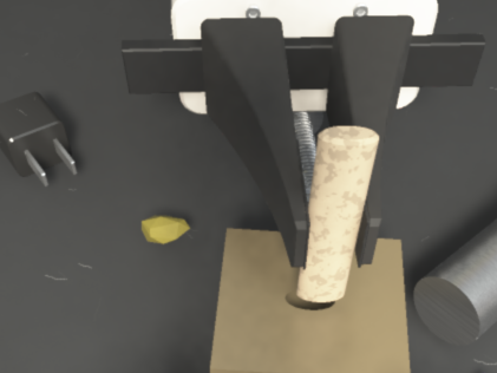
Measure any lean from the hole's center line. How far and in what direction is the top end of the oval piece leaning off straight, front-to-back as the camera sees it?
5.2° away from the camera
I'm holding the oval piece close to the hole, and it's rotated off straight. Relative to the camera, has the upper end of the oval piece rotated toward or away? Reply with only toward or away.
away
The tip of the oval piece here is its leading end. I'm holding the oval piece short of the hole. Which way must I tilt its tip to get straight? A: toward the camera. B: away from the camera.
B
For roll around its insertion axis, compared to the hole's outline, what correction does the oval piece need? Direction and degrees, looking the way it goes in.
Clockwise 7.3°
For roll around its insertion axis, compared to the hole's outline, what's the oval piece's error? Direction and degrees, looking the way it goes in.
Counterclockwise 7.3°
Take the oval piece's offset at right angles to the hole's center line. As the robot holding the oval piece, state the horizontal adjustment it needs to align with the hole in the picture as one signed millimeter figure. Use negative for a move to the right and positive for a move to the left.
+3 mm
